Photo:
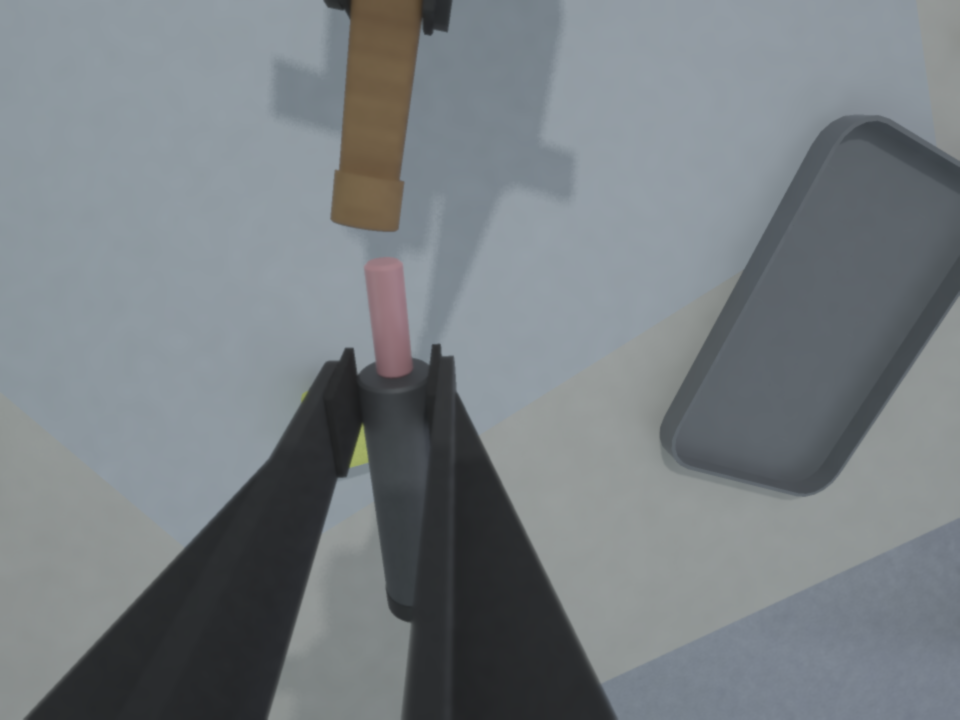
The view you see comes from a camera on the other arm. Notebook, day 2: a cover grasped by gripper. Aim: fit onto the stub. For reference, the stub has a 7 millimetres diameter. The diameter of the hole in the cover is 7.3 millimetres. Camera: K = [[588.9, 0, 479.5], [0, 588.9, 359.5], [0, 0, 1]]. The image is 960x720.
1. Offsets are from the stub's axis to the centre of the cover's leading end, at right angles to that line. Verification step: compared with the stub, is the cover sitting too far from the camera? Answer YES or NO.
YES
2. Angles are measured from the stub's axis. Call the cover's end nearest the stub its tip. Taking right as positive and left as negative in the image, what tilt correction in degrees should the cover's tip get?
13°
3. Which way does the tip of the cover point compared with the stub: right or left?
Left
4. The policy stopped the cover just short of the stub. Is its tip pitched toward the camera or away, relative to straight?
Its tip is pitched toward the camera.
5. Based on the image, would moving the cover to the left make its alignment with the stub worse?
Yes
